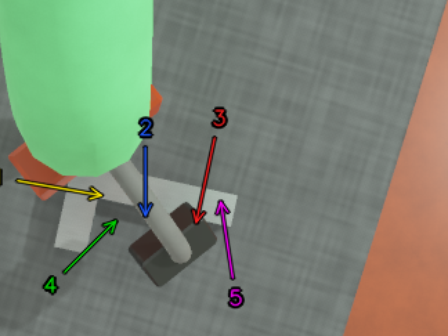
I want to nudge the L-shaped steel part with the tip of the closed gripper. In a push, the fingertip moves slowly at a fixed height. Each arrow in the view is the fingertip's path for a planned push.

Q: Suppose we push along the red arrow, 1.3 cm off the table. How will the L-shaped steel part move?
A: It slides, and turns clockwise by about 25° (seen from above).
